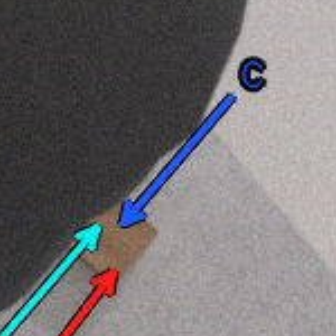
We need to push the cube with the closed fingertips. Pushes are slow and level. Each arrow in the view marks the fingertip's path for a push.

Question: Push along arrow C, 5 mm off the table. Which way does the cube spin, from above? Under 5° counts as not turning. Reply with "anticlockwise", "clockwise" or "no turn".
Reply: no turn
